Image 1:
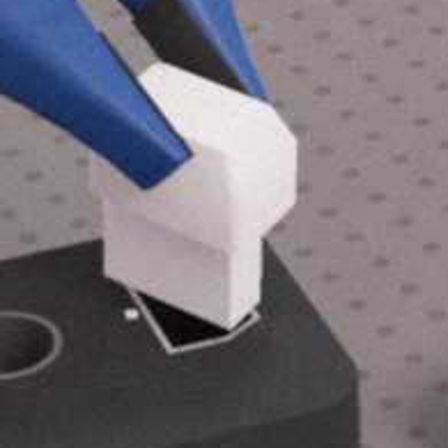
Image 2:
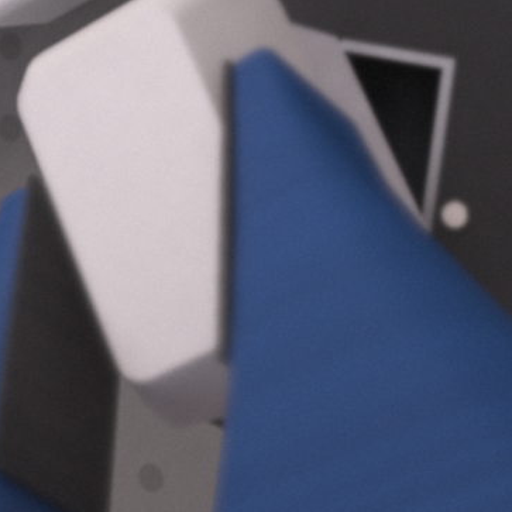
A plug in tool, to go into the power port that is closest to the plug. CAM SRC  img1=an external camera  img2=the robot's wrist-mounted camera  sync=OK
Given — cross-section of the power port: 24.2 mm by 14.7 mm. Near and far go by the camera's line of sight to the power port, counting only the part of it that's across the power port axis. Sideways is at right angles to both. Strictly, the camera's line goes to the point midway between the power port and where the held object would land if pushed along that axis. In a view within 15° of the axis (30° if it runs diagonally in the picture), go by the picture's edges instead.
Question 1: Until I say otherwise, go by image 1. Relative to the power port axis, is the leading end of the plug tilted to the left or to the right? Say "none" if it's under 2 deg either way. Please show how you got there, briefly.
Leading end at [191, 279]
30 mm back along its center line: [192, 127]
If it were straight, that would be at [181, 111]
The difference has a component of 10.1 px to the right
At about 6.59 px/mm, that's 10.1 / 6.59 = 1.5 mm
Its back end leans asin(1.5 / 30) = 3° that way, so its leading end points to the left
So: left

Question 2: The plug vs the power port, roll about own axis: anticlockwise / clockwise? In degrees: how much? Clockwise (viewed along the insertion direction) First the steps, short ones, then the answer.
Across its leading end, its midline runs from [129, 252] to [254, 306]
Matched to the power port, that would run from [167, 233] to [216, 325]
So it's rolled about 37° anticlockwise
So: 37 deg anticlockwise

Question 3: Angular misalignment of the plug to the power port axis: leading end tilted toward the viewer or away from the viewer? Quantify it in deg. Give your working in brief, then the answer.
Leading end at [191, 279]
30 mm back along its center line: [192, 127]
If it were straight, that would be at [181, 111]
The difference has a component of 14.5 px toward the viewer
At about 3.22 px/mm, that's 14.5 / 3.22 = 4.5 mm
Its back end leans asin(4.5 / 30) = 9° that way, so its leading end points away from the viewer
So: 9 deg away
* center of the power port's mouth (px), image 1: [192, 301]
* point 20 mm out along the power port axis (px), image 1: [185, 191]
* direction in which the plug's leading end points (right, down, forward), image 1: [0.03, 0.71, 0.70]
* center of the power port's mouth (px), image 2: [343, 189]
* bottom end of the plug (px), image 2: [324, 198]
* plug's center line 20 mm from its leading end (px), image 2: [231, 195]
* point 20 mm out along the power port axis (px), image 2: [250, 226]
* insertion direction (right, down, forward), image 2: [0.46, -0.03, 0.89]
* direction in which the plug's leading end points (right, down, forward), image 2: [0.44, 0.12, 0.89]
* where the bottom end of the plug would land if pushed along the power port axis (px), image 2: [341, 191]
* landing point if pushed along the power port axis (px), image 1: [192, 300]

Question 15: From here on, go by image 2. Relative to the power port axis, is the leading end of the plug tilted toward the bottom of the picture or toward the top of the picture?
down

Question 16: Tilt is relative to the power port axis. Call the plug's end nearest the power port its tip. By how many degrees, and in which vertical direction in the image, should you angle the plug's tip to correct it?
8° up
